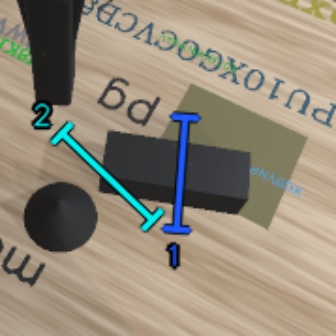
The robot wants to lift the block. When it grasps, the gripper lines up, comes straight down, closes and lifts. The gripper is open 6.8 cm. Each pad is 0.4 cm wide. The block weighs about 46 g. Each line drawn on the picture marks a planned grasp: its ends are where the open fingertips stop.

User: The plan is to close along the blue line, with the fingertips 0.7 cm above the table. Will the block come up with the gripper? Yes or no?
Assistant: Yes
